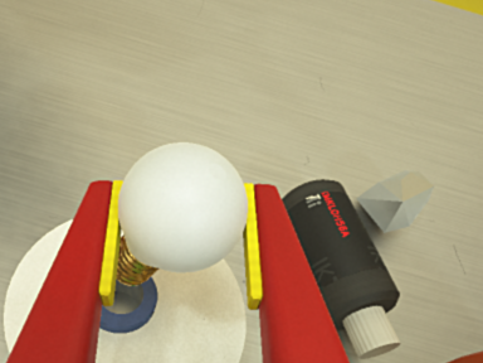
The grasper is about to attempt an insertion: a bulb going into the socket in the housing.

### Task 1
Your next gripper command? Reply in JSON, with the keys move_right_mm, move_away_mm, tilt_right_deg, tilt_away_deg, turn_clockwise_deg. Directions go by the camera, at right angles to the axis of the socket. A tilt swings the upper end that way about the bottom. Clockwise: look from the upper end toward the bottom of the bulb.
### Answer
{"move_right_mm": -0.6, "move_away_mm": 1.7, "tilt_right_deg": -18, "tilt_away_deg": -1, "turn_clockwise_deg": 0}
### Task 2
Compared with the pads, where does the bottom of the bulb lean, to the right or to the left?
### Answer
left
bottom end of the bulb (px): (128, 264)
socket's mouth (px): (121, 292)
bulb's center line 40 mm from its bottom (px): (215, 173)
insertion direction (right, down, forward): [-0.18, 0.55, 0.82]
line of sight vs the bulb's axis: 36 deg
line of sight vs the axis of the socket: 27 deg
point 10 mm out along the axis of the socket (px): (124, 275)
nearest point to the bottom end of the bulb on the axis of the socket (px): (127, 258)
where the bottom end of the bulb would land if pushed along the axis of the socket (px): (122, 298)
